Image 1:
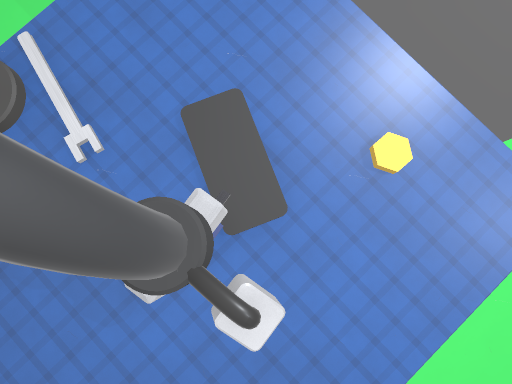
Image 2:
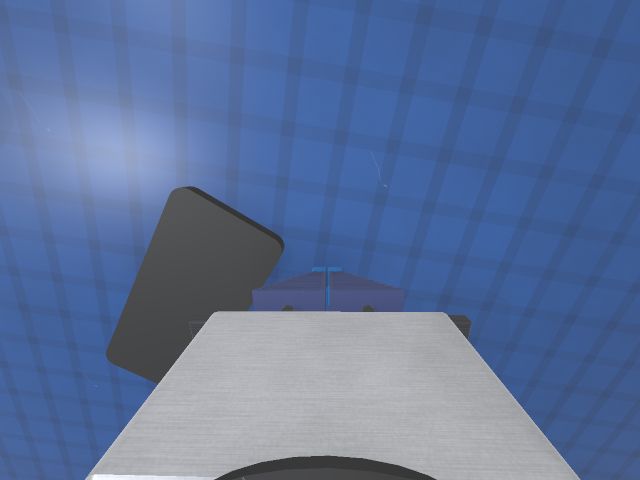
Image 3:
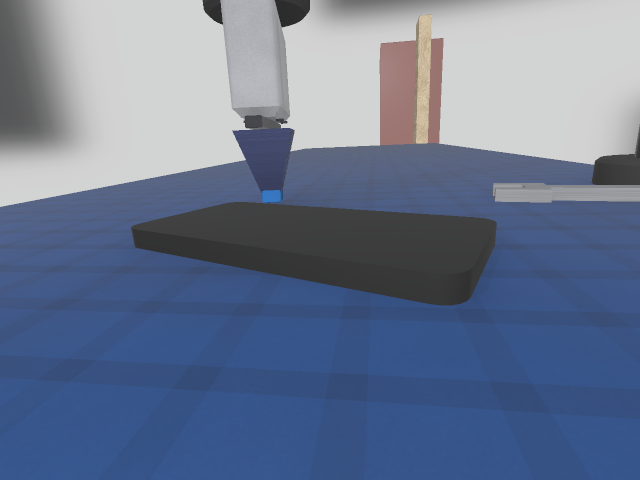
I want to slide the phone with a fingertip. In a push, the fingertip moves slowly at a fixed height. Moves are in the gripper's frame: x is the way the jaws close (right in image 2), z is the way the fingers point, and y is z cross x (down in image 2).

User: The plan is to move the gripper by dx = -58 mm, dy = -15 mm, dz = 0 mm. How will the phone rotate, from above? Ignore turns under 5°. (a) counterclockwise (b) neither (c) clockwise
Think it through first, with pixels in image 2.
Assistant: The push goes from (327, 275) to (236, 255).
In image 2, it goes mostly left.
The center of mass is at (189, 304).
The push's line passes above the center of mass.
Pushing left, above the center of mass, turns it counterclockwise.
Answer: a
